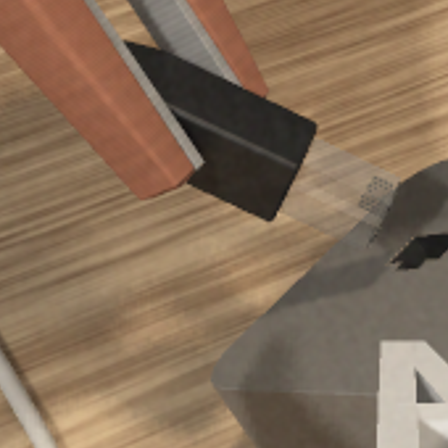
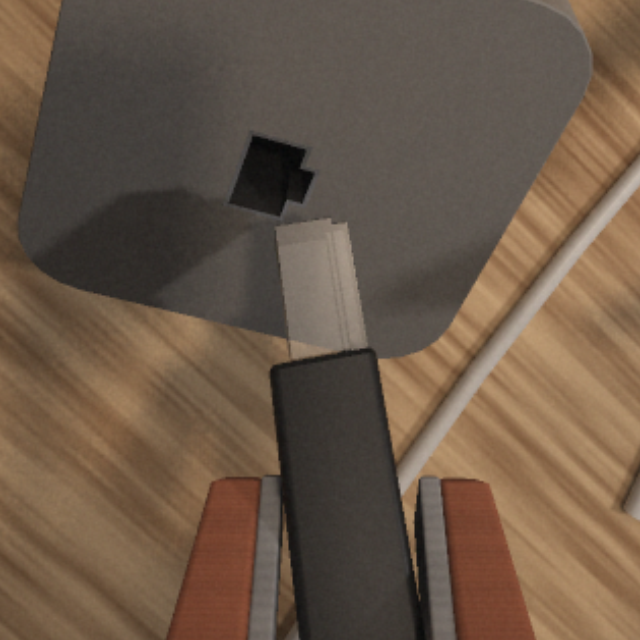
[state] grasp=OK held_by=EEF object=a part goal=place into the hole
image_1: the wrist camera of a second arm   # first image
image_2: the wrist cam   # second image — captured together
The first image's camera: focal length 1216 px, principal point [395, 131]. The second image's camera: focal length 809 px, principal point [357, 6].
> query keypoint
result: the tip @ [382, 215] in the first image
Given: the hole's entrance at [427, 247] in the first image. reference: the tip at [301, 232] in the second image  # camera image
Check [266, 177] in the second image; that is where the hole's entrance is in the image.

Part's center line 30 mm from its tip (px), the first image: [208, 132]
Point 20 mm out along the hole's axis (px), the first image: [364, 146]
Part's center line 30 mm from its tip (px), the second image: [341, 513]
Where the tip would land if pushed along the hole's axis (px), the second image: [306, 178]
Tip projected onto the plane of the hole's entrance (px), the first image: [414, 266]
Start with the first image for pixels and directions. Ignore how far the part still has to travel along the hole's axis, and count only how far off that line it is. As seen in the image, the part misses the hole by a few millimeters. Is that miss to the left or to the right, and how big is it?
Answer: To the left, 3 mm
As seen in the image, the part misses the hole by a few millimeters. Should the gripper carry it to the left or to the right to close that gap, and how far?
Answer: To the right, 3 mm
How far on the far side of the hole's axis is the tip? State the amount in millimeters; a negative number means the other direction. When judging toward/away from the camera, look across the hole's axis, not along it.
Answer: -4
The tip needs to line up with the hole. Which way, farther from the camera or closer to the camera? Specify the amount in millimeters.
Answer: Farther, 4 mm
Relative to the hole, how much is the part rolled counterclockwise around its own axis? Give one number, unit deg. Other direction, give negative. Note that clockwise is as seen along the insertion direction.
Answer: 17
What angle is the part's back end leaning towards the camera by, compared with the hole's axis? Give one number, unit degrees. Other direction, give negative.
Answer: -11
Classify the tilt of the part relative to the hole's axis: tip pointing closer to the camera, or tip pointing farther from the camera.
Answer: Closer
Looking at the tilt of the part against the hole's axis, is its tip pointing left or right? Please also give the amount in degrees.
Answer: Right, 33°
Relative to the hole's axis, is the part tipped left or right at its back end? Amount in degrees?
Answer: Left, 33°
